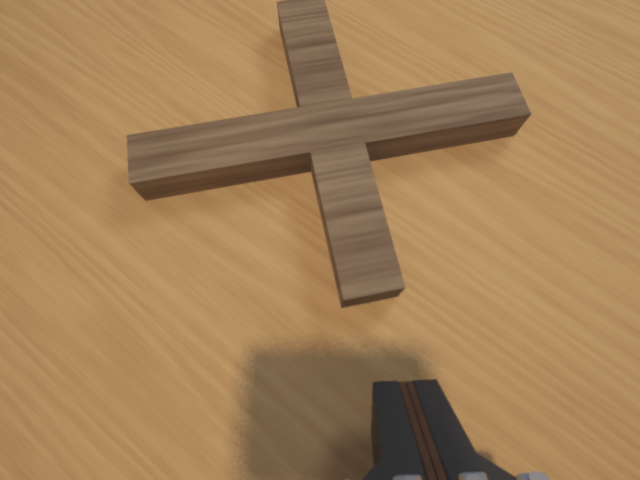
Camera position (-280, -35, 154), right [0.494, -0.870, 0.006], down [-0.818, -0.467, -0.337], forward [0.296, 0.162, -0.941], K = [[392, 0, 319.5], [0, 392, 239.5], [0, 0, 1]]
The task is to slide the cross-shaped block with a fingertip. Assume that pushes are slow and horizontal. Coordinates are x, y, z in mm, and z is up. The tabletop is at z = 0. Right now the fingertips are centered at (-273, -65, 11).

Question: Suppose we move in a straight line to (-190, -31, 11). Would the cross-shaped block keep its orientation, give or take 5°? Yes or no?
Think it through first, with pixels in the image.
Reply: The push goes from (403, 407) to (416, 173).
In the image, it goes mostly up.
The center of mass is at (331, 135).
The push's line passes right of the center of mass.
Pushing up, right of the center of mass, turns it counterclockwise.
Answer: No
